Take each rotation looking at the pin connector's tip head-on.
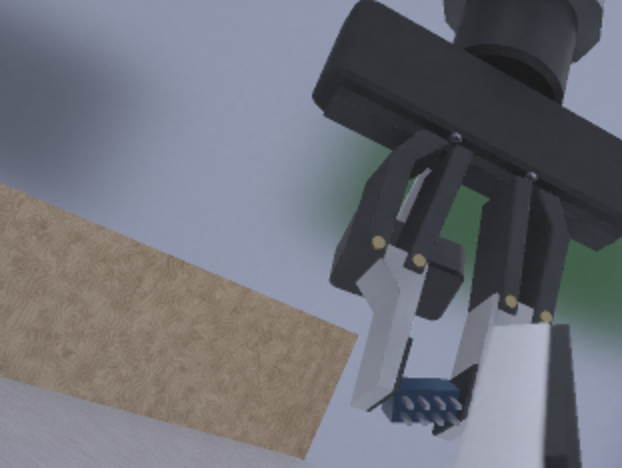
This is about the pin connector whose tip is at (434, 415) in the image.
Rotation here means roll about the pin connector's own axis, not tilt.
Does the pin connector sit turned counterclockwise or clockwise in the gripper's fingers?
Counterclockwise
